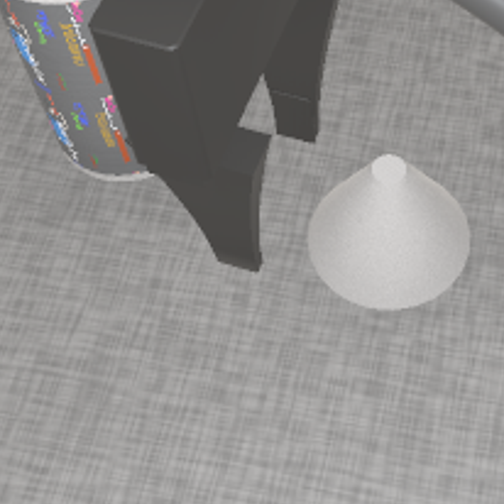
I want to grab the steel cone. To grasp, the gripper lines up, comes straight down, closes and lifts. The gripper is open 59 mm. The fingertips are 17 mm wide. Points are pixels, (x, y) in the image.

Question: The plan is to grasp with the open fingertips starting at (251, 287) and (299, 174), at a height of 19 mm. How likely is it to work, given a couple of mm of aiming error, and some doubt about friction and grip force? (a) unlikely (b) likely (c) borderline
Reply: a
